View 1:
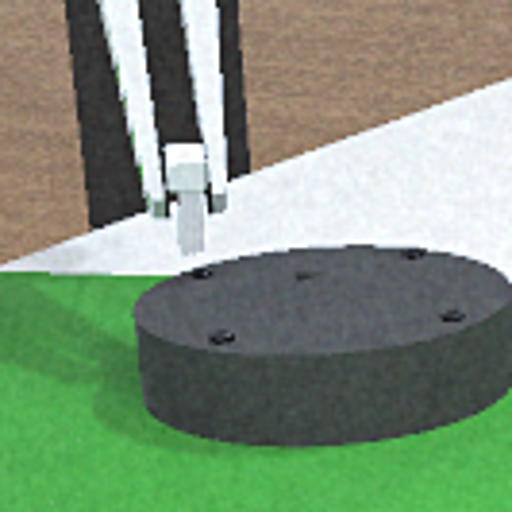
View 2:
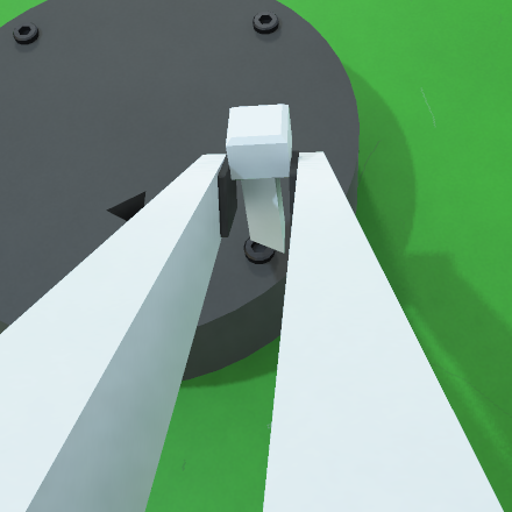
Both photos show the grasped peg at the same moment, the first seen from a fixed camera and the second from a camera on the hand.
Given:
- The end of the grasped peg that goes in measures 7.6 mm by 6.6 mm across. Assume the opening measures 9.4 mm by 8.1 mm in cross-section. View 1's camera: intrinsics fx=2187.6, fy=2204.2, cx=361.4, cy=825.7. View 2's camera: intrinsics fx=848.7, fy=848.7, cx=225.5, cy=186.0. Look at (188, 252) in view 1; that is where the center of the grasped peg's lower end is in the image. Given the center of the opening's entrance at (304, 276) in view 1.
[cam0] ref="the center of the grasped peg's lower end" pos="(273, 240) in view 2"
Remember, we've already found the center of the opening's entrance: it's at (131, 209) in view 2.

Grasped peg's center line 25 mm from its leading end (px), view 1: (185, 166)
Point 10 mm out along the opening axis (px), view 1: (302, 239)
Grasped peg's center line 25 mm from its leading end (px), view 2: (259, 140)
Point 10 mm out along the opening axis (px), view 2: (120, 183)
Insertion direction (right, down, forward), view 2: [0.11, 0.55, 0.83]
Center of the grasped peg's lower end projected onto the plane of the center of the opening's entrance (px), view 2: (275, 257)
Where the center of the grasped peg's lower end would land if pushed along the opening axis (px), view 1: (191, 275)

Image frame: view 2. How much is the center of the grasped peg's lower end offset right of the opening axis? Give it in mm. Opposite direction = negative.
26

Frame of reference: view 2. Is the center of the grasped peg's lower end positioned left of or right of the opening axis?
Right

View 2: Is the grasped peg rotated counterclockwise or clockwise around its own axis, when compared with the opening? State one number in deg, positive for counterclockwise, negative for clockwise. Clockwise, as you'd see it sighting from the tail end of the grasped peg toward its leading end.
0

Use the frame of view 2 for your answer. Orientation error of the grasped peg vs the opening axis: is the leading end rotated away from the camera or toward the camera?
Toward

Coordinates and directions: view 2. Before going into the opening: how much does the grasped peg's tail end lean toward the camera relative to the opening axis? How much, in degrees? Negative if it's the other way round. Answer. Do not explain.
-14

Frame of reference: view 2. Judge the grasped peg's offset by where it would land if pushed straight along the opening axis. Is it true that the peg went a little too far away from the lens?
No

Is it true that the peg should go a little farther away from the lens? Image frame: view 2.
Yes

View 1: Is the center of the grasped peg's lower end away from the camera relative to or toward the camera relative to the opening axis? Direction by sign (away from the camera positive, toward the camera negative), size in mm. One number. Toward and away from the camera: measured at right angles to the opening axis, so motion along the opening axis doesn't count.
9

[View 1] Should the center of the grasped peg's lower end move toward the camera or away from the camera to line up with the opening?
Toward
